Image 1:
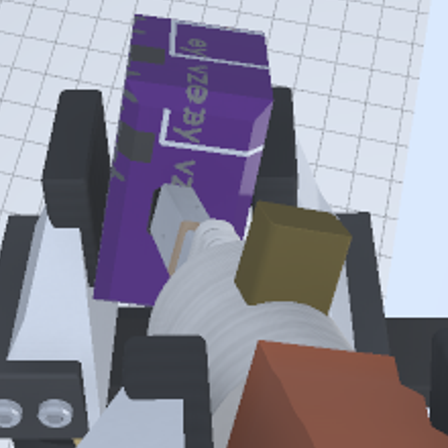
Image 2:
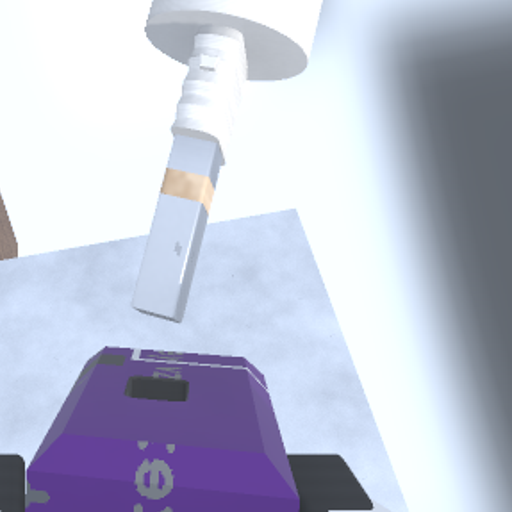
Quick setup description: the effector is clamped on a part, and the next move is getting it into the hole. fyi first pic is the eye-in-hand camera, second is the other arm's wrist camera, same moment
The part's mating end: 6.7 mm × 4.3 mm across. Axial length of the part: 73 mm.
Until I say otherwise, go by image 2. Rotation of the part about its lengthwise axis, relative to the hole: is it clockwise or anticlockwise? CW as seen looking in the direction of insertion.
Clockwise
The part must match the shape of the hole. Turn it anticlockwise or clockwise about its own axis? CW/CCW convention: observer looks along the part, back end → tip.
Anticlockwise
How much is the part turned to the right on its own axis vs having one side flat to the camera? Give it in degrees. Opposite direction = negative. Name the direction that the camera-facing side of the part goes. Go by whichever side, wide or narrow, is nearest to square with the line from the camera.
-9
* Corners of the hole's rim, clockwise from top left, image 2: (131, 375), (187, 380), (185, 401), (125, 396)
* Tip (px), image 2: (156, 315)
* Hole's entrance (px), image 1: (170, 213)
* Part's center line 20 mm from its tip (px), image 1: (210, 286)
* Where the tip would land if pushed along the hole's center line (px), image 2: (154, 374)
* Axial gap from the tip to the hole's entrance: 5.7 mm
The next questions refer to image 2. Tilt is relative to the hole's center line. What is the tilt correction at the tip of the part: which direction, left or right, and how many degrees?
Right, 12°
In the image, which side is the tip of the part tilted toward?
Left
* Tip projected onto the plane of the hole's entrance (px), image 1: (172, 182)
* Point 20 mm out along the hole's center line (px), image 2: (165, 168)
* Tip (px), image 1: (171, 209)
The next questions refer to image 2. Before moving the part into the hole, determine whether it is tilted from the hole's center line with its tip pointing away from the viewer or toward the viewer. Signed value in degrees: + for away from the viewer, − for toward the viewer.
-13
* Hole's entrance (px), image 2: (157, 388)
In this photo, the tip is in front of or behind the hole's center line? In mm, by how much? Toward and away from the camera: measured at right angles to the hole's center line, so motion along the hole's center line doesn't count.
4.9 mm behind
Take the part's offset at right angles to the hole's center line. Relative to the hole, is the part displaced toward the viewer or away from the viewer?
Away from the viewer
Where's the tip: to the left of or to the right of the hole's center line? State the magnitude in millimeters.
0.3 mm left
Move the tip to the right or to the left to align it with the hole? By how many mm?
0.3 mm right
